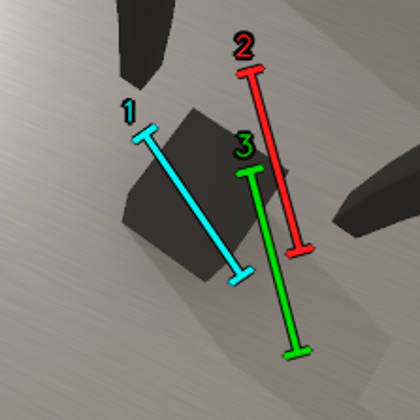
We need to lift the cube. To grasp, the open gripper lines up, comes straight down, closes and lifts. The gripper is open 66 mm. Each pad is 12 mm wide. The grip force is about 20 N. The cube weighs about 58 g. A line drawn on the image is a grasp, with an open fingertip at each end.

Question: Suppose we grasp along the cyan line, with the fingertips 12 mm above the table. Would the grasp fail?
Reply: No
